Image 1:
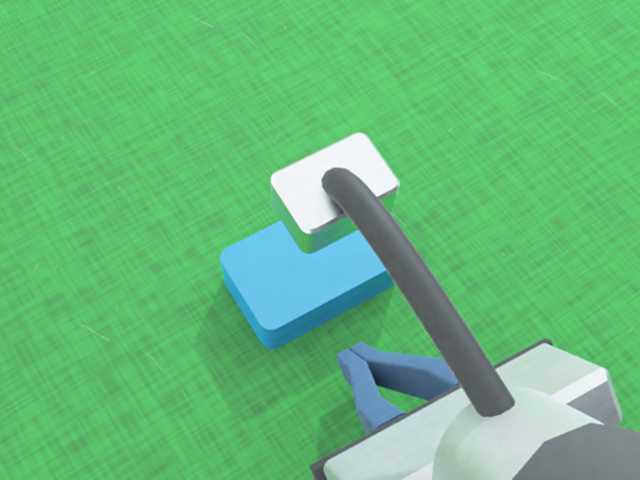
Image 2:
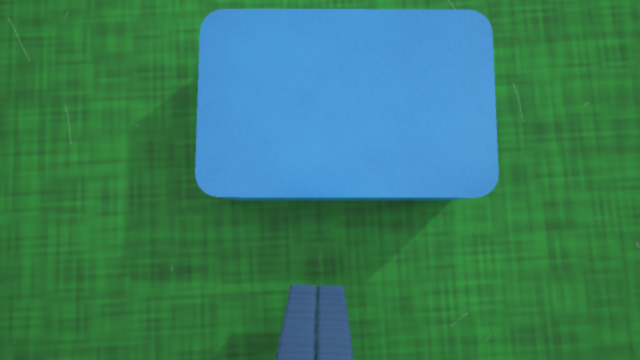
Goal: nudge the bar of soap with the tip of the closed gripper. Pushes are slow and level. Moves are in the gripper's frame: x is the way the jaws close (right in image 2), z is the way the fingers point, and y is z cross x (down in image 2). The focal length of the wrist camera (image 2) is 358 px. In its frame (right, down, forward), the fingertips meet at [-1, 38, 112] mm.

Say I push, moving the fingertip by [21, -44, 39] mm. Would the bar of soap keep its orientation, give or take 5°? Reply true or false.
false

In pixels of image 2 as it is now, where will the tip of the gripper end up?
[386, 118]

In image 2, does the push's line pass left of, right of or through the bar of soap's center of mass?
Right of it
